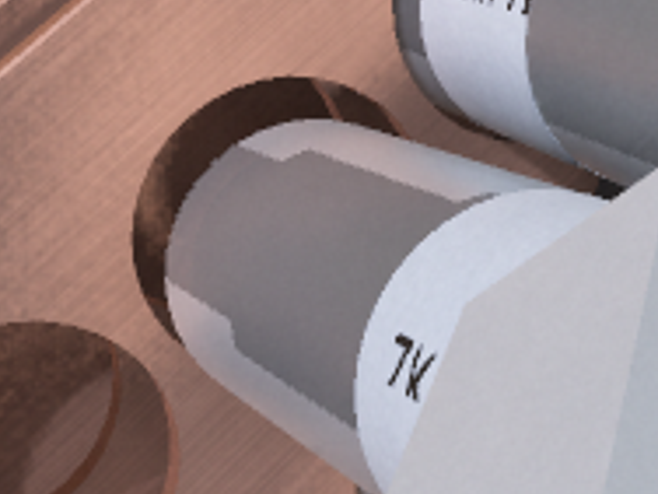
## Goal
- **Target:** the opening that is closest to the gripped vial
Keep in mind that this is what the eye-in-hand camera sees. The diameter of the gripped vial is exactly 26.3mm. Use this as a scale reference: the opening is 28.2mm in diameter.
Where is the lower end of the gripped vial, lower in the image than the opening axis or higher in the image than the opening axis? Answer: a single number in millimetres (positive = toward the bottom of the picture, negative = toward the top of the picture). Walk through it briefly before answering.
Leading end at (307,261), opening at (287,226)
Gap along the axis ≈ 4.2 mm
Pushed straight in, it lands at (294,251)
Its miss has a component of 25.4 px toward the bottom of the picture
Scale that way ≈ 10.54 px/mm
Offset = 25.4 / 10.54 = 2.4 mm
Answer: 2.4

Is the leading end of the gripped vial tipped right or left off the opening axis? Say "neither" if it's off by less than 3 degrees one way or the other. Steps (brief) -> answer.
Leading end at (307,261)
30 mm back along its center line: (430,322)
If it were straight, that would be at (420,343)
The difference has a component of 10.2 px right
At about 12.24 px/mm, that's 10.2 / 12.24 = 0.8 mm
Its back end leans asin(0.8 / 30) = 2° that way, so its leading end points left
Answer: neither

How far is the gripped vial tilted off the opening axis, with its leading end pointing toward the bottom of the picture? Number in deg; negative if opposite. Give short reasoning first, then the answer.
Leading end at (307,261)
30 mm back along its center line: (430,322)
If it were straight, that would be at (420,343)
The difference has a component of 19.3 px toward the top of the picture
At about 12.34 px/mm, that's 19.3 / 12.34 = 1.6 mm
Its back end leans asin(1.6 / 30) = 3° that way, so its leading end points toward the bottom of the picture
Answer: 3

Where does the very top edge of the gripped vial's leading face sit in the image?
(301,133)

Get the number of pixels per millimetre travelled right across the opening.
10.7

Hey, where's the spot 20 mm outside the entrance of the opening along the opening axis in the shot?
(356,274)

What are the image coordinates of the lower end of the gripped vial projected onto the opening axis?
(301,236)

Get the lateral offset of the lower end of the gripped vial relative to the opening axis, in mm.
2.5 mm
